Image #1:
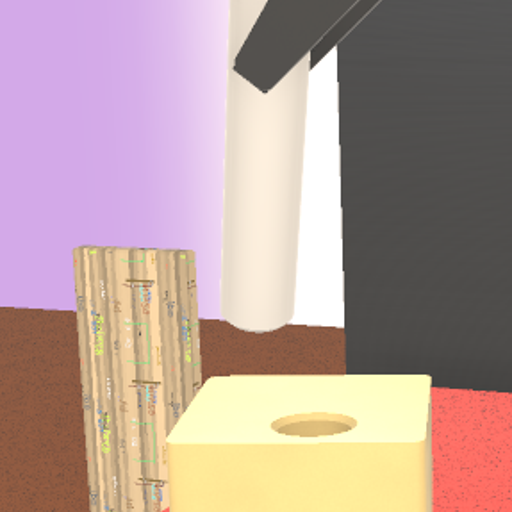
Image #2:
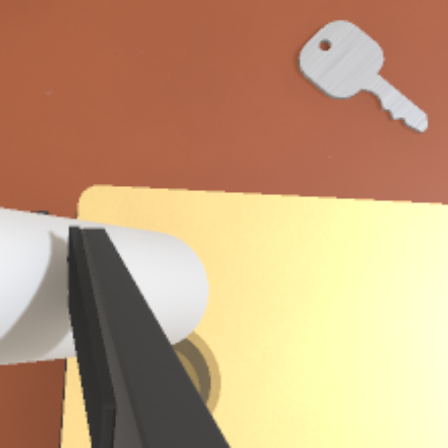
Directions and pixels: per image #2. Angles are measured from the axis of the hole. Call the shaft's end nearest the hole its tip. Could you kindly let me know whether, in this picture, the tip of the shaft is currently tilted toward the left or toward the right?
The tip is tilted toward the right.

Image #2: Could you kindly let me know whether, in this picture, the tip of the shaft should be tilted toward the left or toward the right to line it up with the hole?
The tip should be tilted toward the left.

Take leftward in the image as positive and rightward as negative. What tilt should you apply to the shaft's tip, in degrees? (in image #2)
20°

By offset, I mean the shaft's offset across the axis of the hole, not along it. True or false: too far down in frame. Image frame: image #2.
False

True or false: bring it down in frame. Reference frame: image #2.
True

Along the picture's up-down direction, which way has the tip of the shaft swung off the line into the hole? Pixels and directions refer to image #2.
Upward
